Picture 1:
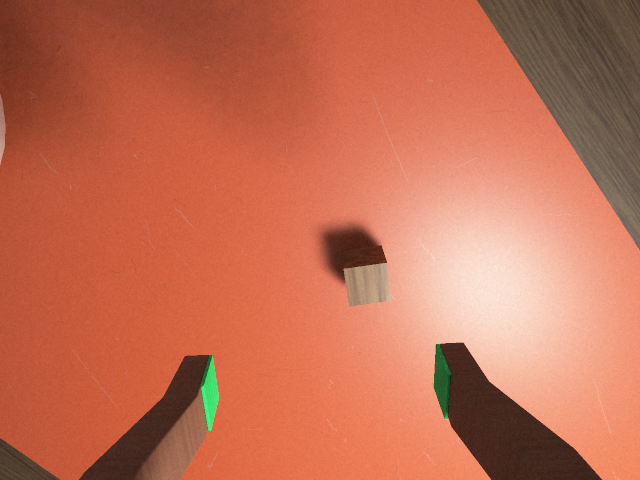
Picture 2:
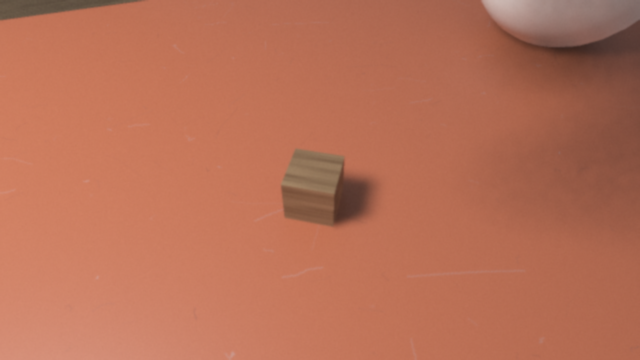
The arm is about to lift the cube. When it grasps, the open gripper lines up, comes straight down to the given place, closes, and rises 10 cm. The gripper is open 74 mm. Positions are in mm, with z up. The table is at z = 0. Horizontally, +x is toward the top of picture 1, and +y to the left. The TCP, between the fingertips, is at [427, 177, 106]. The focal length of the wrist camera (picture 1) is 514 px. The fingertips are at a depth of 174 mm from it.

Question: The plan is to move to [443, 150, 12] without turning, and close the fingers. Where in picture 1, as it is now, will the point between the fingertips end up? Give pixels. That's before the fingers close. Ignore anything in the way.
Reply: [374, 226]

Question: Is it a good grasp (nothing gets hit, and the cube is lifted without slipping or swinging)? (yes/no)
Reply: no
